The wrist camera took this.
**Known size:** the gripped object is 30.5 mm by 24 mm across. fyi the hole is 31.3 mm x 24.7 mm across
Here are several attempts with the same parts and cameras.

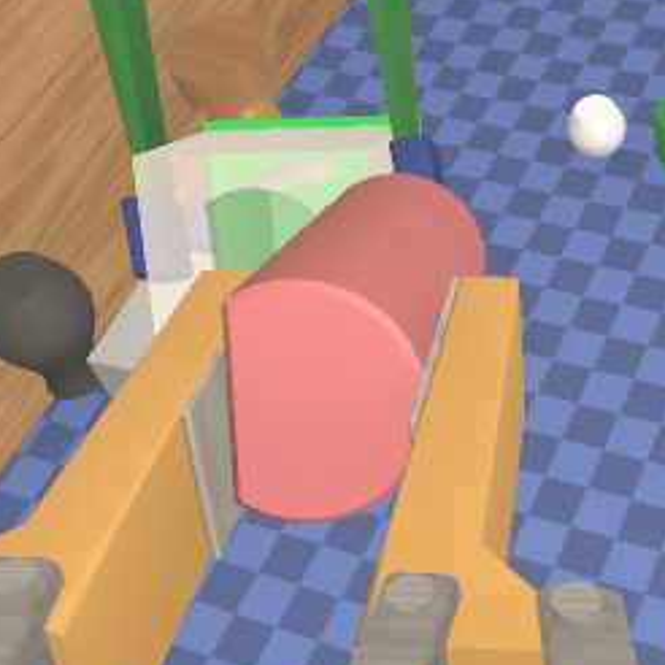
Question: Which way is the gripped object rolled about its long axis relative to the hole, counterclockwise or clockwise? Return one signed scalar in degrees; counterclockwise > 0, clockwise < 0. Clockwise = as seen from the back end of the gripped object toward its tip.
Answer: -3
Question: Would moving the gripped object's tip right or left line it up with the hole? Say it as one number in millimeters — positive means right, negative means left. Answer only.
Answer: -29.3
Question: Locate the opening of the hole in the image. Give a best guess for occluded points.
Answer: (260, 270)
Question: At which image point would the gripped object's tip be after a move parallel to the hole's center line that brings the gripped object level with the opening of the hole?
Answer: (412, 244)

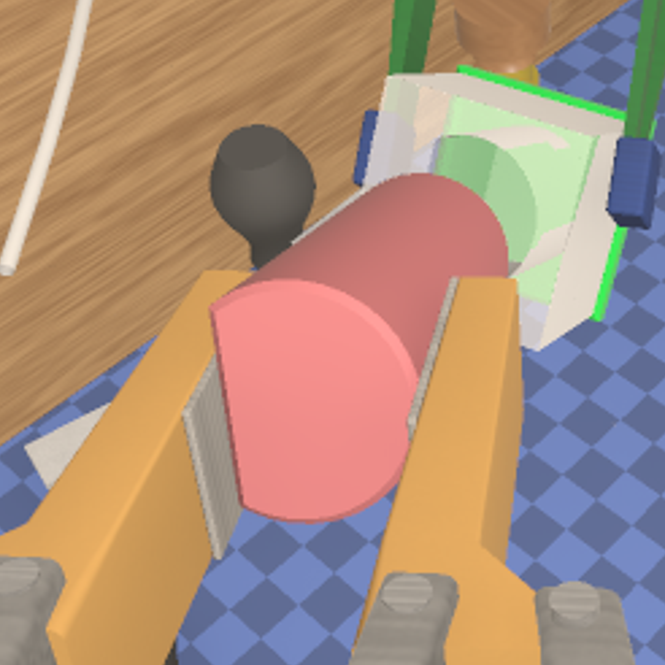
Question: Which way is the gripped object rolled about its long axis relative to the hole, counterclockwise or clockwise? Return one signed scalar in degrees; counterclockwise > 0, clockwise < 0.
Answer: 19
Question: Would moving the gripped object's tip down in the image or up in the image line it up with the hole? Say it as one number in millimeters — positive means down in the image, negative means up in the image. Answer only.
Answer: -5.5
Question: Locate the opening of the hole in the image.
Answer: (462, 213)
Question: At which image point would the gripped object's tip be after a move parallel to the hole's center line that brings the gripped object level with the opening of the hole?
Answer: (484, 235)

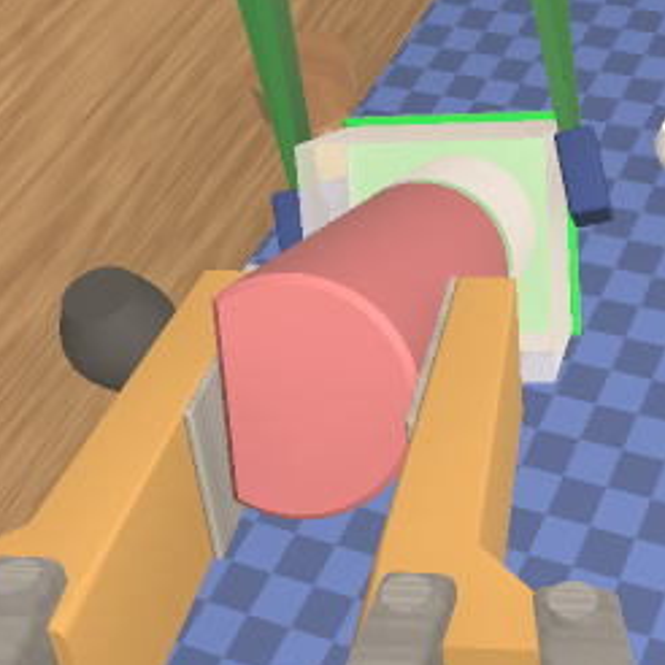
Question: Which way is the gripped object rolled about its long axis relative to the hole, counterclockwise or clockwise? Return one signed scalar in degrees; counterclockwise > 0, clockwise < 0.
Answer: 0
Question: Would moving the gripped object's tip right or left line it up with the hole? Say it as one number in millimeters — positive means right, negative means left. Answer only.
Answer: 0.2
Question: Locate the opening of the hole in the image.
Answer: (426, 265)
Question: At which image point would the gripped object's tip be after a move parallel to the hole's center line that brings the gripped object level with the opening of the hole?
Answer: (425, 264)

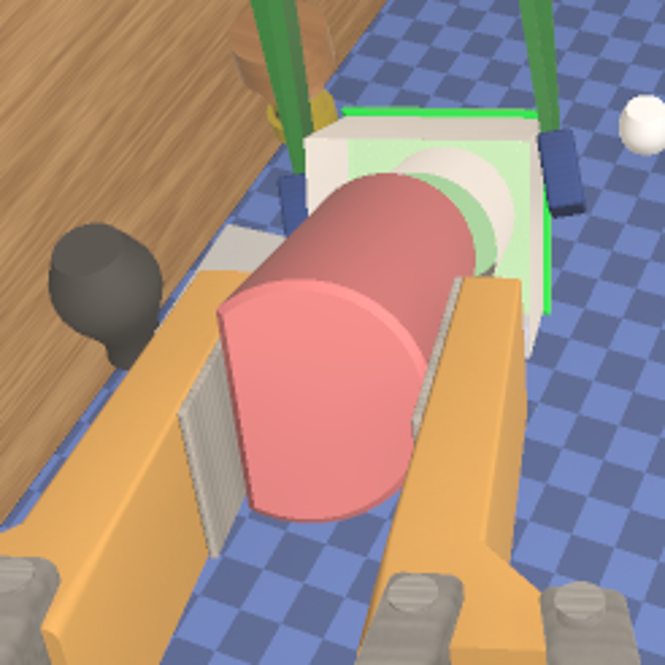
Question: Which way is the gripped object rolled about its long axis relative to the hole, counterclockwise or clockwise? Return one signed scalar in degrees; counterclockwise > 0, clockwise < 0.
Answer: 6
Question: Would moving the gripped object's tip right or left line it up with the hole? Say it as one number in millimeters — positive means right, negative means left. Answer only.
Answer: 0.4
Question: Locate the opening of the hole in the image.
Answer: (419, 250)
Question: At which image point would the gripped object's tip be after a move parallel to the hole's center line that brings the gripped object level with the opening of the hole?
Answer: (416, 226)

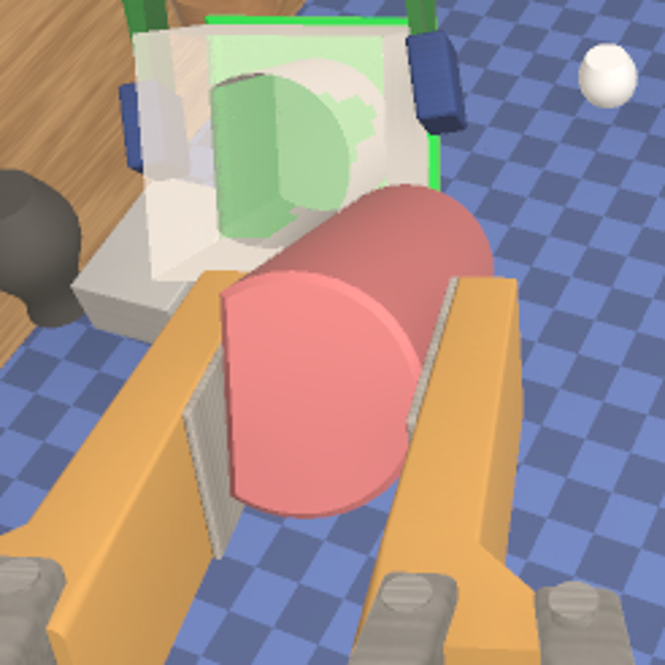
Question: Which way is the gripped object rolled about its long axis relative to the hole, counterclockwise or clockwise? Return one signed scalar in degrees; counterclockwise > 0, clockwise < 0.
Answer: 0
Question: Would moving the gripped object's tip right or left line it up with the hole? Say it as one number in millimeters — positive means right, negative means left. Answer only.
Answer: -26.0
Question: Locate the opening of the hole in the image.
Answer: (263, 162)
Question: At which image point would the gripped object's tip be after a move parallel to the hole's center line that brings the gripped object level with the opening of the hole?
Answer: (411, 265)
